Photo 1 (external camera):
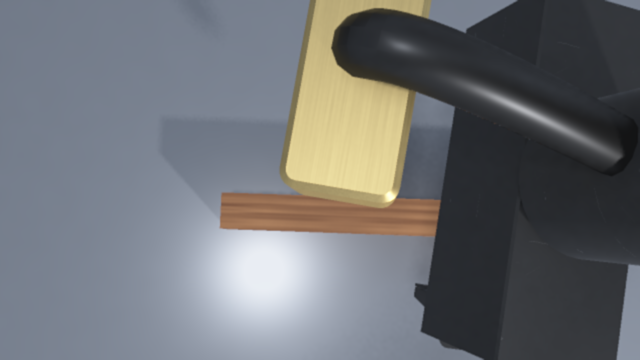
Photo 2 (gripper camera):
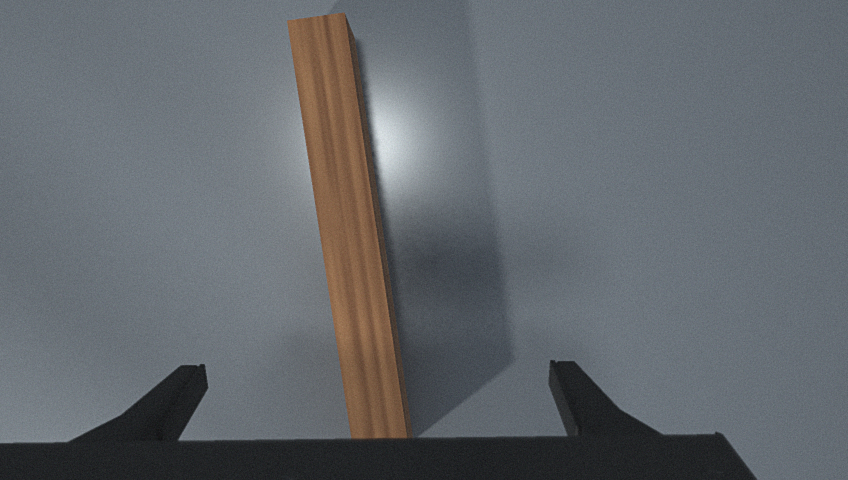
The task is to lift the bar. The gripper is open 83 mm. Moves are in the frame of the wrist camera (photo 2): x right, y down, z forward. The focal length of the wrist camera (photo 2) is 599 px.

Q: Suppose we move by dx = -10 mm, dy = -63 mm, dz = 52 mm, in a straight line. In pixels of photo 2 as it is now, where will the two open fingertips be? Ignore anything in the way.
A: (234, 147) and (487, 145)

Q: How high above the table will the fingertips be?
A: 35 mm

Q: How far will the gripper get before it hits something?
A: All the way
